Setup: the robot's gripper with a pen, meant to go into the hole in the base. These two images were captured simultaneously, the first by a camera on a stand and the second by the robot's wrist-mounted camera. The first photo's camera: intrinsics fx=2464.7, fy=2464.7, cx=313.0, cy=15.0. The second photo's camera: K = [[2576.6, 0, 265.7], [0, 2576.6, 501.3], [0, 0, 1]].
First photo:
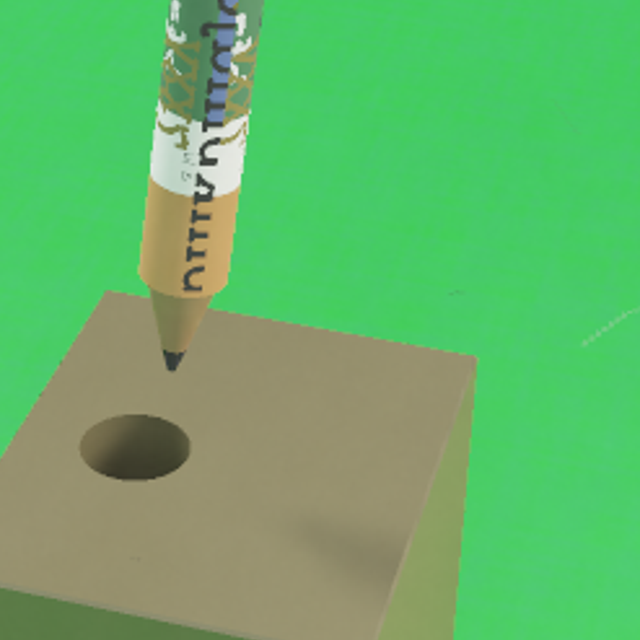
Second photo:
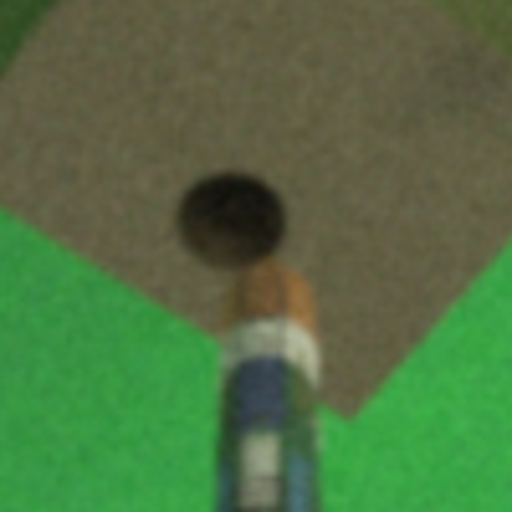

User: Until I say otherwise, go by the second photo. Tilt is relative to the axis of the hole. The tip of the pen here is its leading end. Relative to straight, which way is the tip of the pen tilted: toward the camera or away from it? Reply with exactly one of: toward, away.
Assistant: away

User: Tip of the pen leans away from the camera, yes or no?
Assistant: Yes

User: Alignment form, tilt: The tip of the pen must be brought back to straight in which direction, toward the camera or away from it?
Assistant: The tip must be brought back 5° toward the camera.

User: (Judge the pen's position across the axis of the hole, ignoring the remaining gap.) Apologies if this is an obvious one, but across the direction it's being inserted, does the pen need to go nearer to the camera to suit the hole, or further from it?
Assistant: further

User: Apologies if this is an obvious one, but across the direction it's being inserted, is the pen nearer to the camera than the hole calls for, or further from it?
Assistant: nearer

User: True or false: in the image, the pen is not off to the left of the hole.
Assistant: True

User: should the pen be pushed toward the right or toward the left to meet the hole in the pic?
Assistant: toward the left
